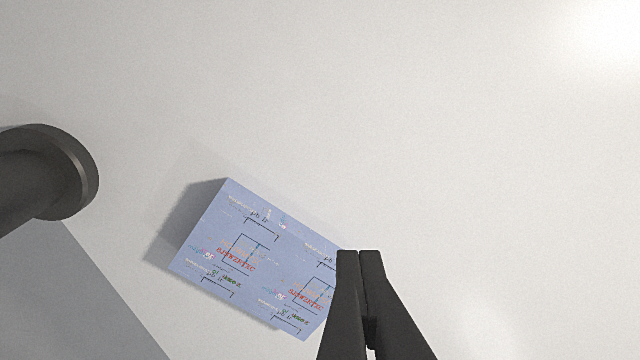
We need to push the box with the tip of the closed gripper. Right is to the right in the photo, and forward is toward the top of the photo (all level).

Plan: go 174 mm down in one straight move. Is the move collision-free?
Yes.
